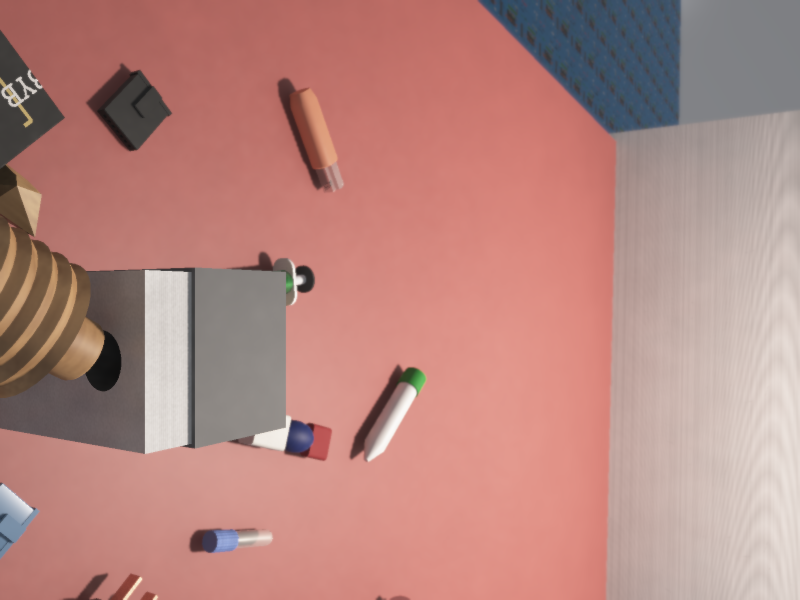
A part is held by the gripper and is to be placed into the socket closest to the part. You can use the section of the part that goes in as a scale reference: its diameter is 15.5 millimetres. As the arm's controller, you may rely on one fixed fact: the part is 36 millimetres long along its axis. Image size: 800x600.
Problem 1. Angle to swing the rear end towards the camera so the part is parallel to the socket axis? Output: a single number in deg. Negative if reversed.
-3
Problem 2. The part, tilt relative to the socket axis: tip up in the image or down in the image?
down
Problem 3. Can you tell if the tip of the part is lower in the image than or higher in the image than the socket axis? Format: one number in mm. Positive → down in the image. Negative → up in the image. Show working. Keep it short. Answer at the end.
Tip at (81, 351), socket at (101, 360)
Gap along the axis ≈ 8.6 mm
Pushed straight in, it lands at (112, 349)
Its miss has a component of 10.0 px up in the image
Scale that way ≈ 3.94 px/mm
Offset = 10.0 / 3.94 = 2.5 mm
Answer: -2.5
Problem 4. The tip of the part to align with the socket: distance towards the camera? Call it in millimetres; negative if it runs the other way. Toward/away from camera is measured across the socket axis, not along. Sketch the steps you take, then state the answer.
Tip at (81, 351), socket at (101, 360)
Gap along the axis ≈ 8.6 mm
Pushed straight in, it lands at (112, 349)
Its miss has a component of 11.4 px towards the camera
Scale that way ≈ 2.47 px/mm
Offset = 11.4 / 2.47 = 4.6 mm
Answer: -4.6
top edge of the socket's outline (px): (100, 330)
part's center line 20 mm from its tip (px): (8, 314)
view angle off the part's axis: 59°
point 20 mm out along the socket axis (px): (25, 366)
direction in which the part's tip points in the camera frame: [0.47, 0.47, 0.75]
